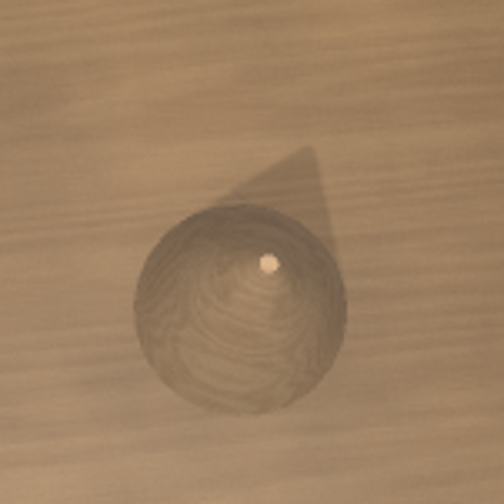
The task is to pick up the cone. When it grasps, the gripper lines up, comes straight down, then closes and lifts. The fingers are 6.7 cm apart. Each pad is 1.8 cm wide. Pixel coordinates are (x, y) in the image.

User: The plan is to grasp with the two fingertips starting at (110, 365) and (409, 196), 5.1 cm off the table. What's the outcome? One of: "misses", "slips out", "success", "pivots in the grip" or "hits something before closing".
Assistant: success
